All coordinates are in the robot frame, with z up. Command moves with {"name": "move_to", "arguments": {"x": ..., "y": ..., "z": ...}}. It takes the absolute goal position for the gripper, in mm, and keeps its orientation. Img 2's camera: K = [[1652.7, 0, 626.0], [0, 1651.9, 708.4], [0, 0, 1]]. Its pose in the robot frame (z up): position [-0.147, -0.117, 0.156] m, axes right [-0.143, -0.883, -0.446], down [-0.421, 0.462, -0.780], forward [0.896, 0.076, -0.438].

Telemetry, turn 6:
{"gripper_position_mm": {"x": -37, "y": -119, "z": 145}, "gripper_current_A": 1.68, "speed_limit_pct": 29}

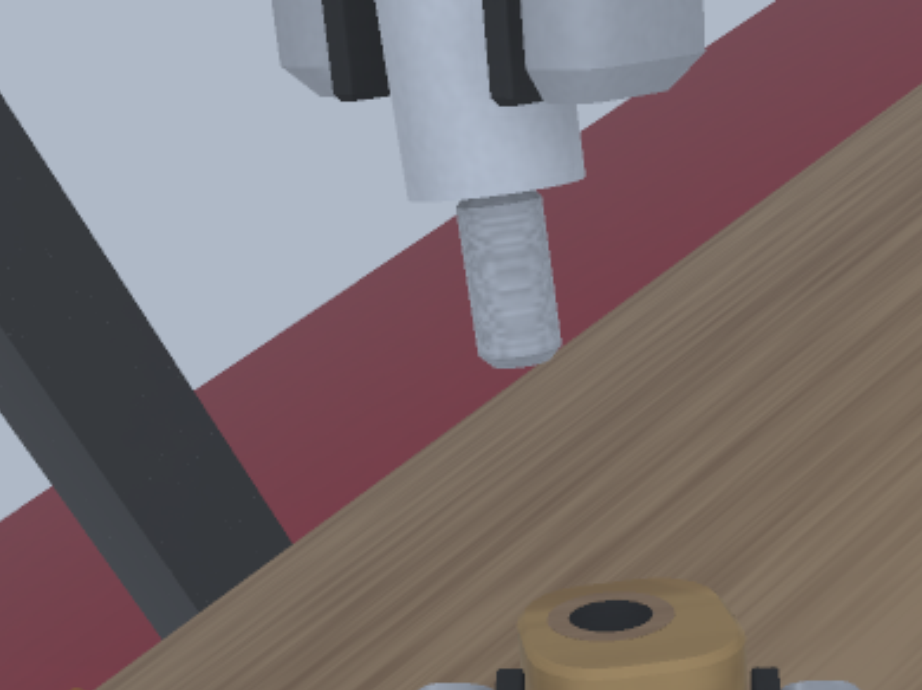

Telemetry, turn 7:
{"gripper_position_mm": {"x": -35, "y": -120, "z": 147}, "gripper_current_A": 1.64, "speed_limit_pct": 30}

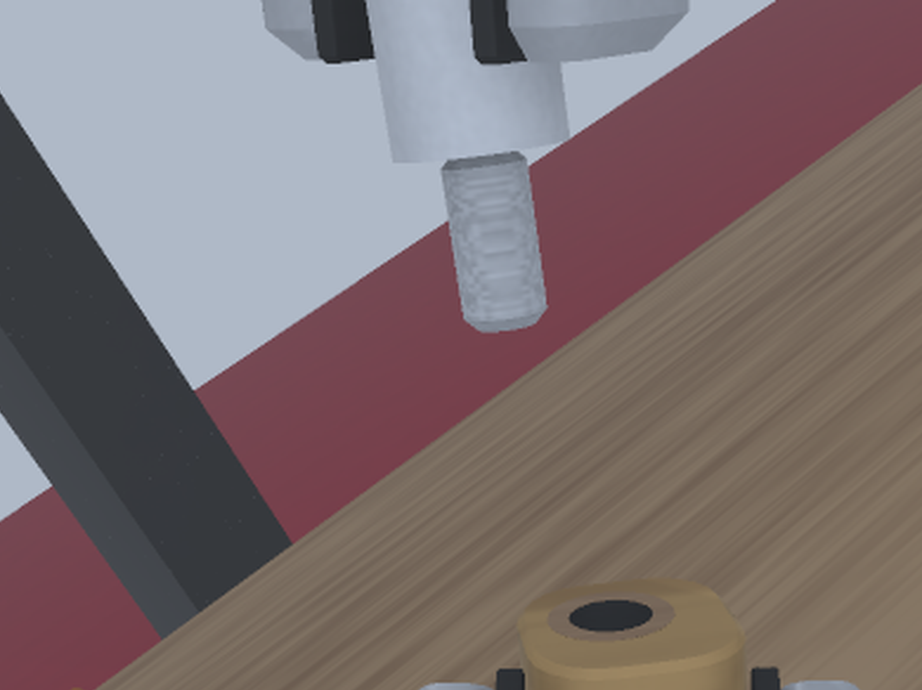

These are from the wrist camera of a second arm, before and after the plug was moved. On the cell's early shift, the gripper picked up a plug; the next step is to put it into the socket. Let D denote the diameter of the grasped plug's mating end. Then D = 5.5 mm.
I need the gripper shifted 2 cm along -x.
{"name": "move_to", "arguments": {"x": -55, "y": -120, "z": 147}}
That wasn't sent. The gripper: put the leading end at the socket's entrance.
{"name": "move_to", "arguments": {"x": -35, "y": -117, "z": 125}}
